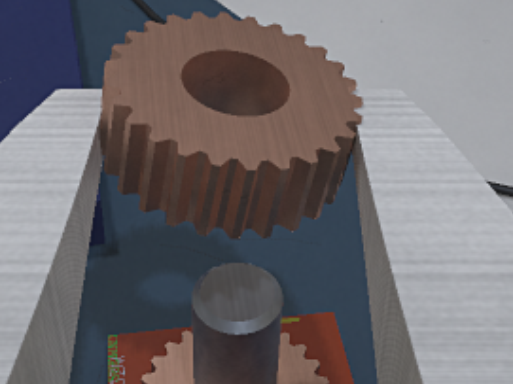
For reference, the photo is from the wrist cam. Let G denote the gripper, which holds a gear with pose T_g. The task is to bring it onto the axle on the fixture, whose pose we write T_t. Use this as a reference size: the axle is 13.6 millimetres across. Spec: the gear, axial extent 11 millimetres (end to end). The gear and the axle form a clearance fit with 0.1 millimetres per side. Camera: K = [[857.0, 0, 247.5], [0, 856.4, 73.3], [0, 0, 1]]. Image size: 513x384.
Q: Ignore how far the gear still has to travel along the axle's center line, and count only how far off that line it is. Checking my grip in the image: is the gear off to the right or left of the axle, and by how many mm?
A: Left, 2.5 mm
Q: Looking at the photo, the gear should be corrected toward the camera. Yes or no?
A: Yes
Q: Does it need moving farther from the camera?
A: No.
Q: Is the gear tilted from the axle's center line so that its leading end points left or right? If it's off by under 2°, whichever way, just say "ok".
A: left
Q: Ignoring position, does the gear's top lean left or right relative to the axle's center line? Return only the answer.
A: right
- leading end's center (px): [222, 148]
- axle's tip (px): [237, 291]
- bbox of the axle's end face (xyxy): [200, 262, 274, 321]
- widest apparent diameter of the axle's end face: 75 px
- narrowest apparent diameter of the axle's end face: 58 px
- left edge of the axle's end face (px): [200, 290]
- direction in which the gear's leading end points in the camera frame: [-0.17, 0.81, 0.57]
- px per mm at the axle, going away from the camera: 5.3
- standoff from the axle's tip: 26.2 mm
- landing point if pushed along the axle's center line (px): [221, 282]
